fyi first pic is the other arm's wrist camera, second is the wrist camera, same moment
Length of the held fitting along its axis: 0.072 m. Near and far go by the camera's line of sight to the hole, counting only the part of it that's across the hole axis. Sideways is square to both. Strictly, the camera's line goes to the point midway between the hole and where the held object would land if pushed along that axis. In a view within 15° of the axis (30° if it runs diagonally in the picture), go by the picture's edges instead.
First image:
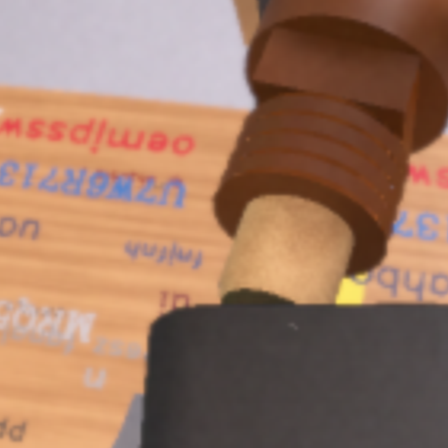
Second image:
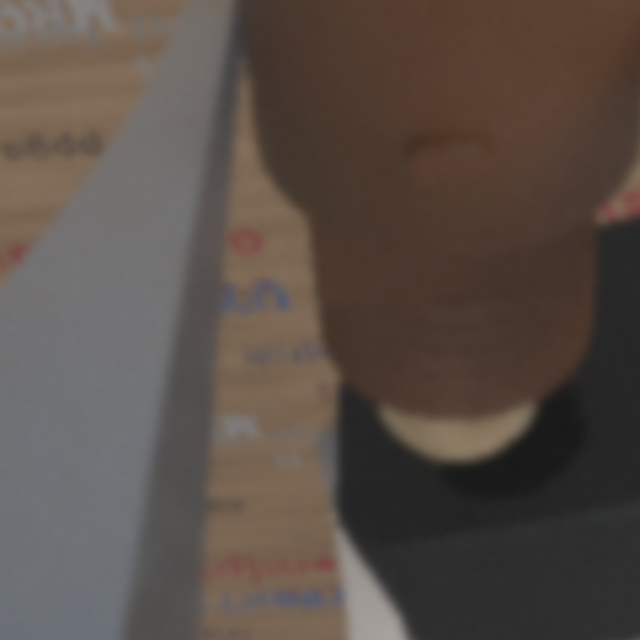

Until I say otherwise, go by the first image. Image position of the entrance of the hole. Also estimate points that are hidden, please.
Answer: (297, 344)
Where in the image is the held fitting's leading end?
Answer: (269, 315)
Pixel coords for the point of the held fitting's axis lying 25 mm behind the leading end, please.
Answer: (317, 173)
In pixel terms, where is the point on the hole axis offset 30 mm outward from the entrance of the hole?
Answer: (299, 163)
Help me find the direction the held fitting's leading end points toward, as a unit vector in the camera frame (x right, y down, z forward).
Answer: [-0.25, 0.85, -0.47]
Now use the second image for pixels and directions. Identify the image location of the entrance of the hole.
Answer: (506, 430)
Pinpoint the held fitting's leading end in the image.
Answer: (457, 404)
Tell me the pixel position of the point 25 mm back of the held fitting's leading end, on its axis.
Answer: (452, 244)
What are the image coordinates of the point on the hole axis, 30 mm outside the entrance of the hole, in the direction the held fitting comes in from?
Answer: (421, 253)
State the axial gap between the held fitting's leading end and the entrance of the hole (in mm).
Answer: 5
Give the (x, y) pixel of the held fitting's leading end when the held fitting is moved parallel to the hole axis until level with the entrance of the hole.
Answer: (470, 430)
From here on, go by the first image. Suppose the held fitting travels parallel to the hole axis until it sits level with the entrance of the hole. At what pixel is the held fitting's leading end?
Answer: (268, 347)
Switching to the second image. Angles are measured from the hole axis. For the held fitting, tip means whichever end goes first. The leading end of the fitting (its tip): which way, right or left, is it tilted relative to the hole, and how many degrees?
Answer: Left, 15°
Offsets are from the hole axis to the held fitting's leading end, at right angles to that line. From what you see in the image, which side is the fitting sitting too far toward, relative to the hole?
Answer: The left
